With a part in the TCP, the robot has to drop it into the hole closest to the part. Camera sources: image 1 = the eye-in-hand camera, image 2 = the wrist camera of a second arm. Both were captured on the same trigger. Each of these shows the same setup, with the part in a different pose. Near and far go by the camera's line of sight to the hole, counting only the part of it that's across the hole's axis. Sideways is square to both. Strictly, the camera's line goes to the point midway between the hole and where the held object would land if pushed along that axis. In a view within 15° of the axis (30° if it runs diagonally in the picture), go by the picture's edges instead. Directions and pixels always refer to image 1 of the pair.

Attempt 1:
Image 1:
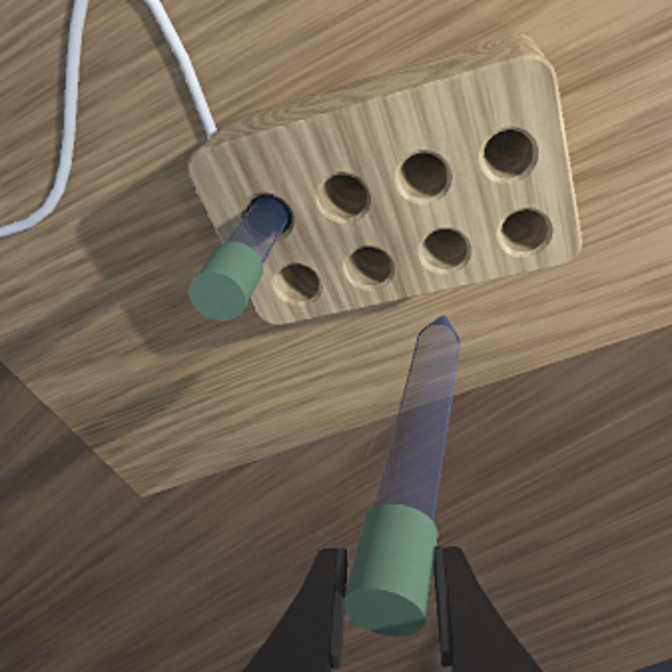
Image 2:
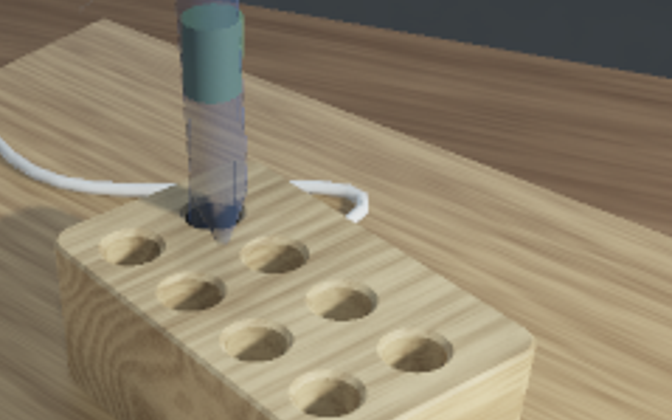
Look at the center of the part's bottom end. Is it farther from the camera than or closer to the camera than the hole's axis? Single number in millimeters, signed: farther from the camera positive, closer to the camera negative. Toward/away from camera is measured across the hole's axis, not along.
7.7
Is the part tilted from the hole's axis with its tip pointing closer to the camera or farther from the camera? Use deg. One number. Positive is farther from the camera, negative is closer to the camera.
-1
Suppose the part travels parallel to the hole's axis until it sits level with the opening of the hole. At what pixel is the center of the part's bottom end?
(443, 273)

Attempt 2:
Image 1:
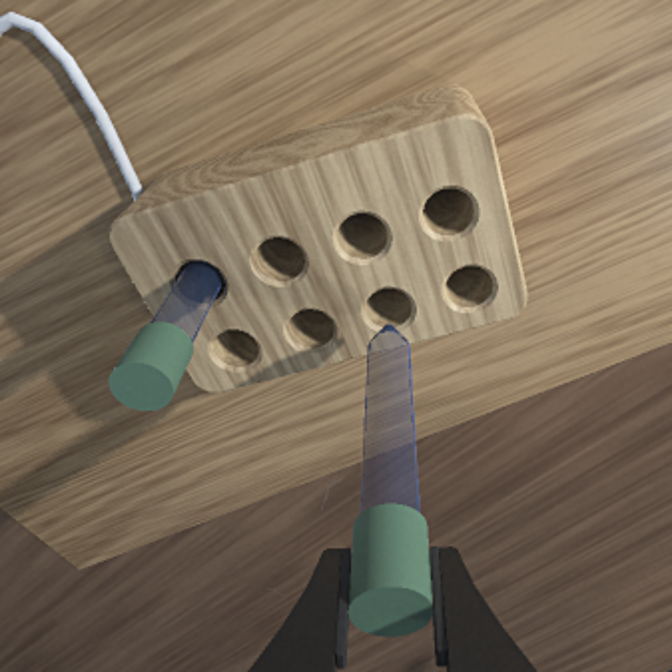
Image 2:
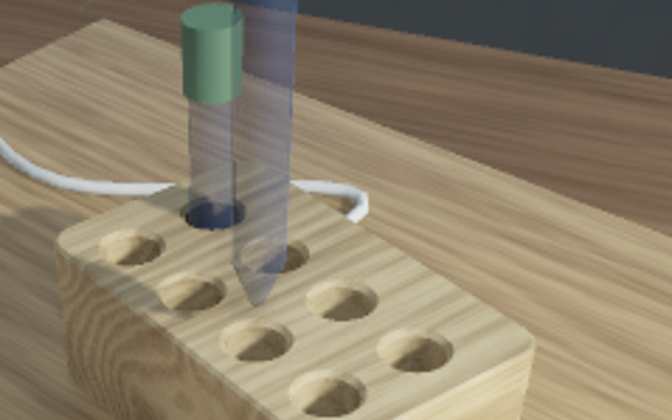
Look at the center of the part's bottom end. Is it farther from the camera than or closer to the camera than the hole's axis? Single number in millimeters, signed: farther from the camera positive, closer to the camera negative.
0.0
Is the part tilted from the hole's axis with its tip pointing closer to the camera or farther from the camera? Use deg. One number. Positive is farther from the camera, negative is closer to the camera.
0
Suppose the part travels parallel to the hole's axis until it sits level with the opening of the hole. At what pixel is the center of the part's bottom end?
(388, 310)

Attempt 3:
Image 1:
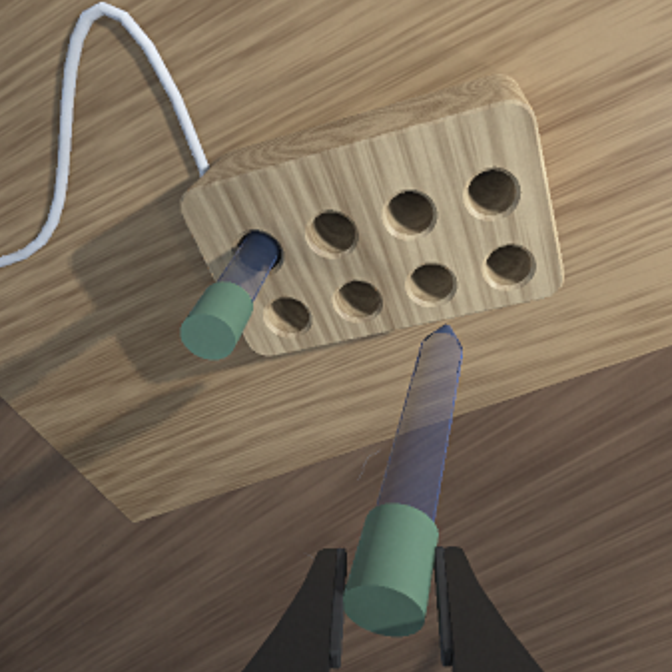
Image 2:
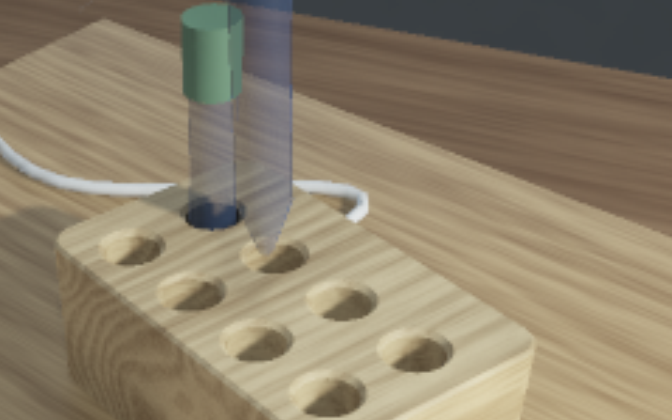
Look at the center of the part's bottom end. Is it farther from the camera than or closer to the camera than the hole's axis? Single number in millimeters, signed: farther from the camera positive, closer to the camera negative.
0.4
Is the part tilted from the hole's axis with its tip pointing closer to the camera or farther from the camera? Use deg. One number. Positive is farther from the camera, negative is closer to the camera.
0
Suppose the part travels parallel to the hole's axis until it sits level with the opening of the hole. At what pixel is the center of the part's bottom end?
(445, 286)

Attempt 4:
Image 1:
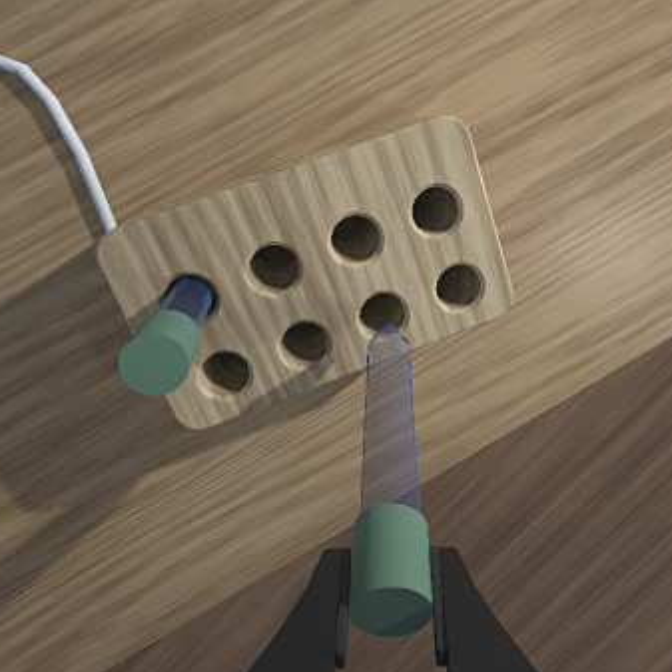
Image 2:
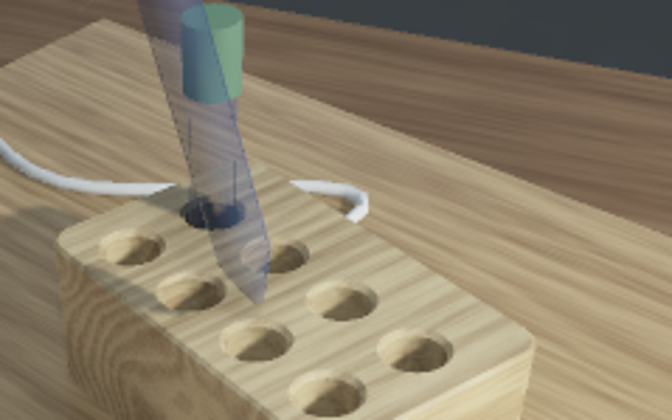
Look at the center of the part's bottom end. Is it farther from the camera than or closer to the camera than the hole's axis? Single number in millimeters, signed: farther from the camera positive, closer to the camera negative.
0.0
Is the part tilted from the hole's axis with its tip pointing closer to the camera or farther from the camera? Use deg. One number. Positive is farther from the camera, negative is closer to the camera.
-9
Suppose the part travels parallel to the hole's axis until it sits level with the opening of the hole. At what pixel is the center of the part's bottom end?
(383, 316)

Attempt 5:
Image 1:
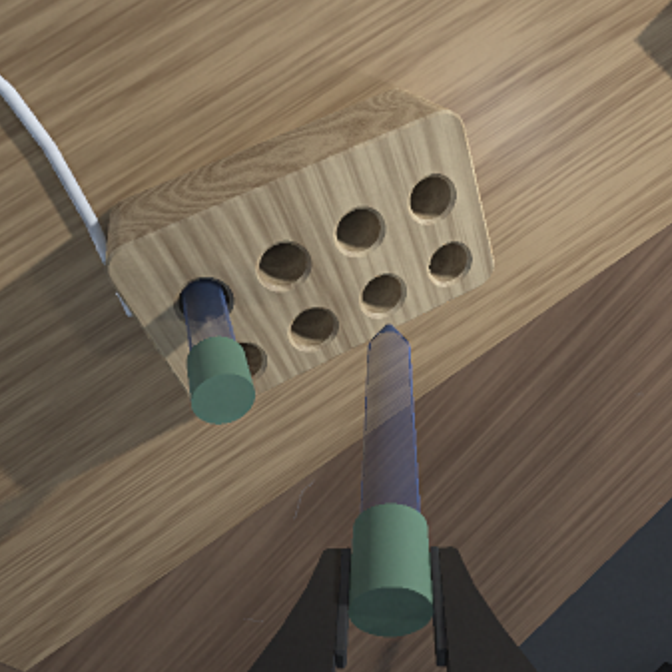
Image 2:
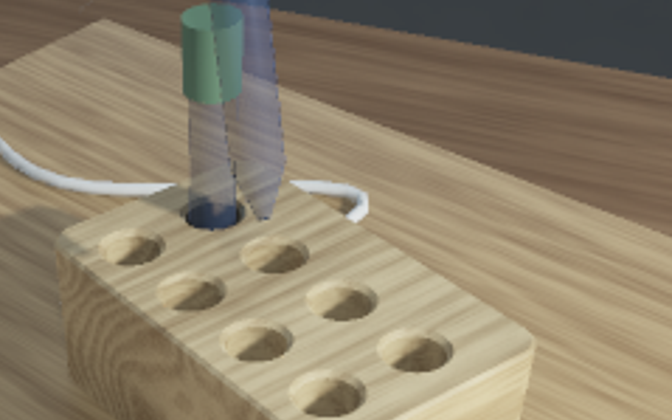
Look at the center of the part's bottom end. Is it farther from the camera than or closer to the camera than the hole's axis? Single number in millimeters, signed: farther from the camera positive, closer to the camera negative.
-6.6
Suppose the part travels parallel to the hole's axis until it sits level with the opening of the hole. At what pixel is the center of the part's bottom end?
(362, 289)
